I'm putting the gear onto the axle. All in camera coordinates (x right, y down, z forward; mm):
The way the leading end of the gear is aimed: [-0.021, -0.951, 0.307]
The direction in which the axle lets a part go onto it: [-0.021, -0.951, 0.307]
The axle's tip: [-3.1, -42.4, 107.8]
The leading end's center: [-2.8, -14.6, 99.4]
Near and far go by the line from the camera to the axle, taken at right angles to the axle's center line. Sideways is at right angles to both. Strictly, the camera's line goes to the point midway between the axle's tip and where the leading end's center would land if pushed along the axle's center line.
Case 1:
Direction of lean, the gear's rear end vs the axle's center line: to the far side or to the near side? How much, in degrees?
0 degrees
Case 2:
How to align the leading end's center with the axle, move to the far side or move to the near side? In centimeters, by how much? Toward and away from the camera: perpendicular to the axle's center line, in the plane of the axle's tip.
near side, 0.06 cm
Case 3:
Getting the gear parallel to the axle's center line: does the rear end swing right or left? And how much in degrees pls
0 degrees
